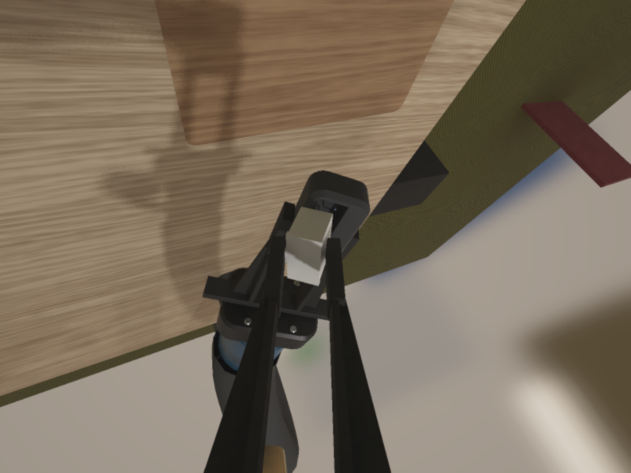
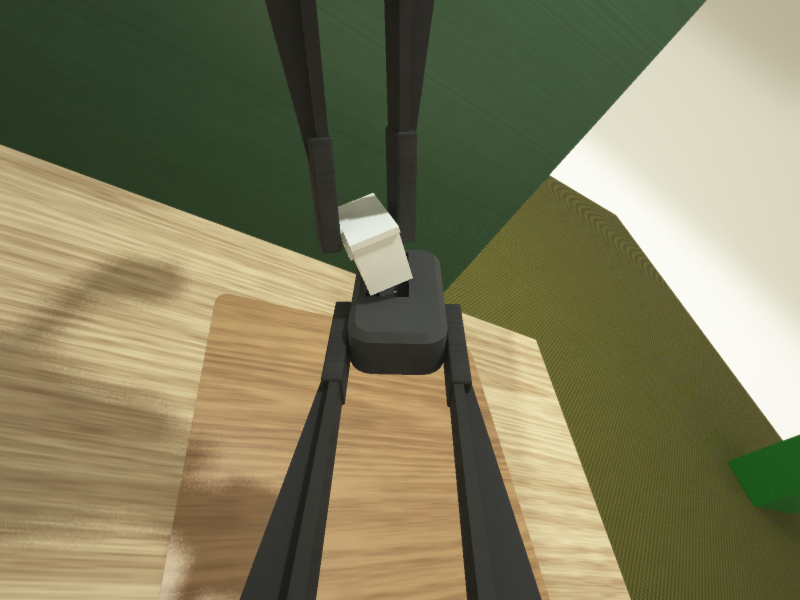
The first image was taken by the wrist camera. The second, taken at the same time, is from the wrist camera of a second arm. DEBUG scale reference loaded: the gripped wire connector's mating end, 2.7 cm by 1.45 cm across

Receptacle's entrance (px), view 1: (322, 222)
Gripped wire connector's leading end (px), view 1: (315, 231)
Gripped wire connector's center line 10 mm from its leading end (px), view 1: (309, 246)
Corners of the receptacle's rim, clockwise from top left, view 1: (317, 198), (348, 207), (326, 243), (298, 236)
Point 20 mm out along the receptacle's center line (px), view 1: (322, 255)
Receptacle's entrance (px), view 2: (387, 272)
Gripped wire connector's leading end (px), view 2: (380, 266)
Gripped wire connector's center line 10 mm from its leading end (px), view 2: (371, 242)
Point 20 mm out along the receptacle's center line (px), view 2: (387, 221)
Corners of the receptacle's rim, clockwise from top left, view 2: (368, 251), (408, 252), (408, 297), (362, 296)
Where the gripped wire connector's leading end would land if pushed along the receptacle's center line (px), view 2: (380, 276)
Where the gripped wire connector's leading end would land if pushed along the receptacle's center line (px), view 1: (315, 225)
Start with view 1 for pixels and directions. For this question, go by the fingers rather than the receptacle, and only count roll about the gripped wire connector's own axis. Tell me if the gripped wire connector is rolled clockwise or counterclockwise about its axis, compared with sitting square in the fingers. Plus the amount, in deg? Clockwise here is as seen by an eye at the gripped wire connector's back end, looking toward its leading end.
0°
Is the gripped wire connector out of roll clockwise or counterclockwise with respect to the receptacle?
Counterclockwise
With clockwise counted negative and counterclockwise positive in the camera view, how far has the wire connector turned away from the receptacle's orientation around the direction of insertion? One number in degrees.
+19°
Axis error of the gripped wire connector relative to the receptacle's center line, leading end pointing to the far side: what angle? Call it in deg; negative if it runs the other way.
5
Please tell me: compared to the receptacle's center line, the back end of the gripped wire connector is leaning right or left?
Left
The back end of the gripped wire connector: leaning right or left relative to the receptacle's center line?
Left
